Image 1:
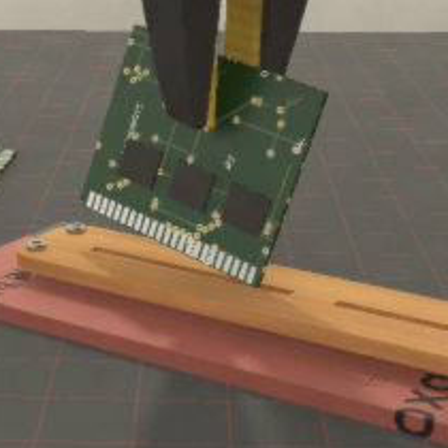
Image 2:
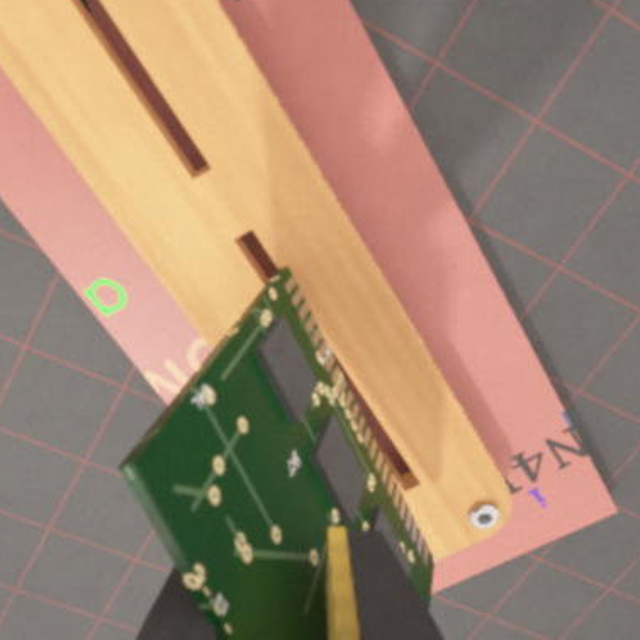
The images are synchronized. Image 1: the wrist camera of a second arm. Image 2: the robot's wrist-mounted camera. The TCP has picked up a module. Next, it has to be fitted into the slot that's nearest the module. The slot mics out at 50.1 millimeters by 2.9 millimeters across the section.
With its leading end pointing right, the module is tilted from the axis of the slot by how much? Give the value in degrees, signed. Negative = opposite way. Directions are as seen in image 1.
-17
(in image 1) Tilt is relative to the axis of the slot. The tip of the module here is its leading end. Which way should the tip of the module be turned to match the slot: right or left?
Right
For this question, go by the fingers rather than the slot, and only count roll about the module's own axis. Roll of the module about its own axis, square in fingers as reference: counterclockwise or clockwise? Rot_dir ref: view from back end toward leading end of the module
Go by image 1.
counterclockwise
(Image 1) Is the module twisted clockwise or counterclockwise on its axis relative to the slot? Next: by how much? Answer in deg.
3 degrees clockwise
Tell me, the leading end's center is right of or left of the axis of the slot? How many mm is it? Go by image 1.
4.9 mm left
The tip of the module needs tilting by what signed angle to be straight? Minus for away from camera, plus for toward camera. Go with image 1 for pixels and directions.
-7°
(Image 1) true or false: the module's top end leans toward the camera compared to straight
false
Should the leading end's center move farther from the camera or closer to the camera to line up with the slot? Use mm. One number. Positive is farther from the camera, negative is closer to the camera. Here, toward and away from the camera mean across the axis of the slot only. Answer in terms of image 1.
-2.7
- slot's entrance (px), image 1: (187, 269)
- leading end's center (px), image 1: (164, 244)
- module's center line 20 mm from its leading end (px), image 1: (193, 156)
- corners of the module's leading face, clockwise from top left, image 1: (79, 204), (84, 205), (257, 287), (253, 287)
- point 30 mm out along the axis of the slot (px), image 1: (189, 133)
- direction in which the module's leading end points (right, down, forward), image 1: [-0.30, 0.93, 0.23]
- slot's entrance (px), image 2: (335, 372)
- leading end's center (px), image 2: (360, 419)
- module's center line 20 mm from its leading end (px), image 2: (327, 520)
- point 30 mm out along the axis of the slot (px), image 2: (365, 539)
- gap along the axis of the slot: 4.8 mm
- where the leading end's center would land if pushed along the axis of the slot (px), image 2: (355, 399)
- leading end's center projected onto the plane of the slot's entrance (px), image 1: (164, 264)
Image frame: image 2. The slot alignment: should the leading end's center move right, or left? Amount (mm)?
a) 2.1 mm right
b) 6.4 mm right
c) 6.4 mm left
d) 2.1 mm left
d
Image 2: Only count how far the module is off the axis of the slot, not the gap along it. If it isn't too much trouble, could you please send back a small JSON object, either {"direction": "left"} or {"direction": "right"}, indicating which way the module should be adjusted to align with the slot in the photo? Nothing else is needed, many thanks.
{"direction": "left"}
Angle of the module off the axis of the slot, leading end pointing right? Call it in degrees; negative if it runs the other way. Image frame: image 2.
+18
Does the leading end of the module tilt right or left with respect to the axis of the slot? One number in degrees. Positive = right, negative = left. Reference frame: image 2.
+18
